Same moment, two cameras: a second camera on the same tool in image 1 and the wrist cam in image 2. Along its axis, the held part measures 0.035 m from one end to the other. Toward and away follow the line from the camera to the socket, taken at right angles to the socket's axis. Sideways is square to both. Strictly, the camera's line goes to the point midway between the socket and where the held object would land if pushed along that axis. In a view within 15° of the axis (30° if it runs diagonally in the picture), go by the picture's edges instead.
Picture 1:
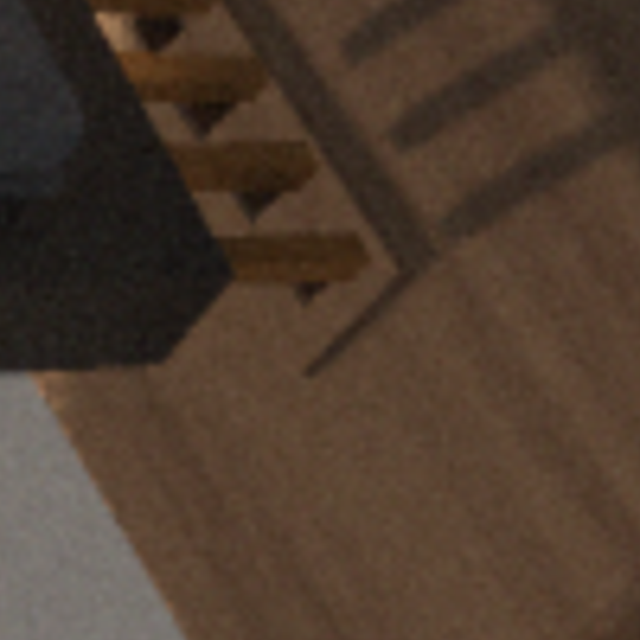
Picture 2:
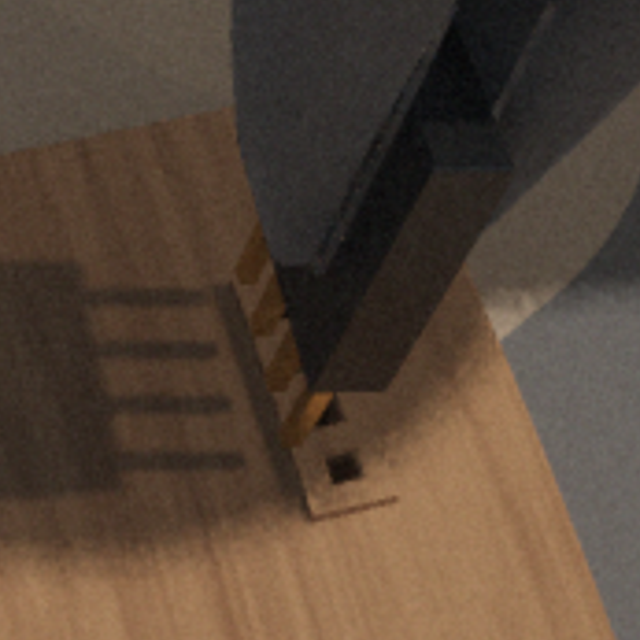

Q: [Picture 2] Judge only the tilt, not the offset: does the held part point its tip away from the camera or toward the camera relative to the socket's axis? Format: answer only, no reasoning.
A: Toward
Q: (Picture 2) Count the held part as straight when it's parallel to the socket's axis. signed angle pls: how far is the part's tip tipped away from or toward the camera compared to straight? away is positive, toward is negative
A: -5.7°
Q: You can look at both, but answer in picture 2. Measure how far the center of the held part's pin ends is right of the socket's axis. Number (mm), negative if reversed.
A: -4
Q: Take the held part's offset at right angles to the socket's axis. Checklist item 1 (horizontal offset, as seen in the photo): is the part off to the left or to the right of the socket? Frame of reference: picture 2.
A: Left
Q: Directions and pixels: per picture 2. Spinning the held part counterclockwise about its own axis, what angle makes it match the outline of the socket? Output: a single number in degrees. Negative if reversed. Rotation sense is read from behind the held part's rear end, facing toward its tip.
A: 4.1
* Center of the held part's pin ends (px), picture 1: (279, 122)
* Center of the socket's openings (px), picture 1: (230, 141)
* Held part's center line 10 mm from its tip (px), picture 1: (108, 121)
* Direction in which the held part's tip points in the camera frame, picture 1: [0.67, 0.00, 0.74]
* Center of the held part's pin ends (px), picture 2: (267, 356)
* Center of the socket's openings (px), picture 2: (313, 382)
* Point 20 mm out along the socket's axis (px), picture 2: (345, 228)
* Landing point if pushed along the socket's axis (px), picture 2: (265, 368)
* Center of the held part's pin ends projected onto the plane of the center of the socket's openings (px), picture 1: (301, 127)
